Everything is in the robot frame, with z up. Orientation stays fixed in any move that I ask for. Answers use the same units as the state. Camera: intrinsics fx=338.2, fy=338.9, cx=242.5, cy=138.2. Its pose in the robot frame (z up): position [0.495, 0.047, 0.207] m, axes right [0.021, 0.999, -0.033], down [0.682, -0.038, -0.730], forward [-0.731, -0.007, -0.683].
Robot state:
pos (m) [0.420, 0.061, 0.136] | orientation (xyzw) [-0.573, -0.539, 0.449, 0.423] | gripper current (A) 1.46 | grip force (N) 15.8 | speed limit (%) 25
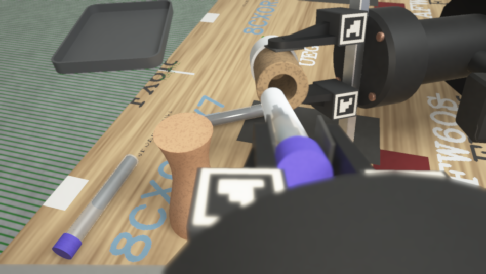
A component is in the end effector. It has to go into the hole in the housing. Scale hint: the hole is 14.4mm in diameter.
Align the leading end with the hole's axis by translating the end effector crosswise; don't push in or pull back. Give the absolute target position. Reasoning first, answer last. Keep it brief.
Now at [0.420, 0.061, 0.136]
Move by [-0.001, 0.005, 0.005]
x: 0.420 - 0.001 = 0.419
y: 0.061 + 0.005 = 0.066
z: 0.136 + 0.005 = 0.141
Answer: [0.419, 0.066, 0.141]
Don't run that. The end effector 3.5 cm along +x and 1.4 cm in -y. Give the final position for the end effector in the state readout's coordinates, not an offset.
[0.455, 0.047, 0.136]
